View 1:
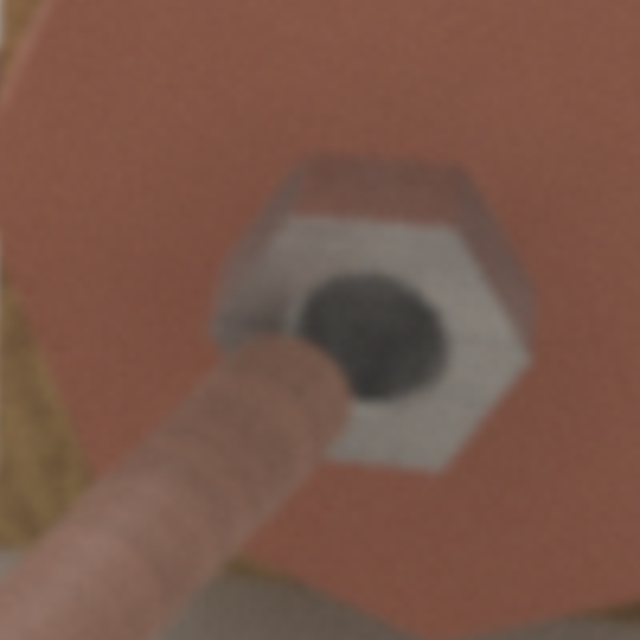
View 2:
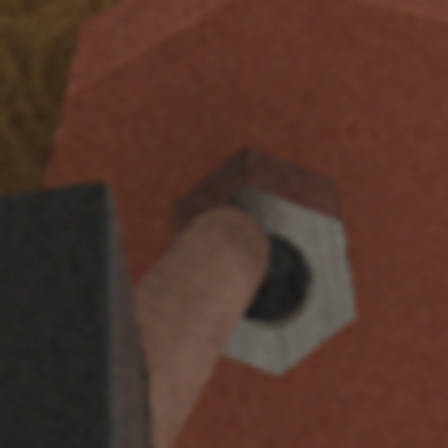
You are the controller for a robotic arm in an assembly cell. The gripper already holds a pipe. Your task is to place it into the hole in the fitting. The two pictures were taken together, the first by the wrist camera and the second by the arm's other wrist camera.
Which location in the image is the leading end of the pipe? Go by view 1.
(286, 395)
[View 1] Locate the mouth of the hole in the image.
(366, 343)
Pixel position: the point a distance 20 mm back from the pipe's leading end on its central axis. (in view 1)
(150, 534)
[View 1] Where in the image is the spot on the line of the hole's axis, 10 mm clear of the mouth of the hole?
(355, 413)
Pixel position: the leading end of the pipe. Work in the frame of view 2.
(226, 252)
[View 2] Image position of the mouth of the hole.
(263, 281)
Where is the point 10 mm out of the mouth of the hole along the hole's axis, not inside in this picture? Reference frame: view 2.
(264, 328)
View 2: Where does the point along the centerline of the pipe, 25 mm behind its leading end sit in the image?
(200, 288)
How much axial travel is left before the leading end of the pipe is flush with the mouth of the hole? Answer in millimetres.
2.6 mm
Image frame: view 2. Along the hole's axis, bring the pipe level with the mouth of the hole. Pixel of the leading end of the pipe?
(226, 241)
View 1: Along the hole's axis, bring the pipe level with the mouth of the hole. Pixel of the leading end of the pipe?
(289, 377)
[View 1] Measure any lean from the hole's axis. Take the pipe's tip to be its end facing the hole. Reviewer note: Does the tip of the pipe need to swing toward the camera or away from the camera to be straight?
The tip needs to swing 4° away from the camera.
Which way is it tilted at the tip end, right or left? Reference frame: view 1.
right
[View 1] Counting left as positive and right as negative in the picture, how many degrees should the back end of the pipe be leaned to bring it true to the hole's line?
-16°
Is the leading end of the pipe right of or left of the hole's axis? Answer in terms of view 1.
Left
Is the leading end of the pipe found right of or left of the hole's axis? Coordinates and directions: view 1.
Left
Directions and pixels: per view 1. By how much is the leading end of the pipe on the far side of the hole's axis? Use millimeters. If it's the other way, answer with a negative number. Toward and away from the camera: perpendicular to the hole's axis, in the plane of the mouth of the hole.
3.2
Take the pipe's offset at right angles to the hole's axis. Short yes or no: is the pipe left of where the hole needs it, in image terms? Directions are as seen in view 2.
Yes
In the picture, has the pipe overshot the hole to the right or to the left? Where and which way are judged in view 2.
It has overshot to the left.
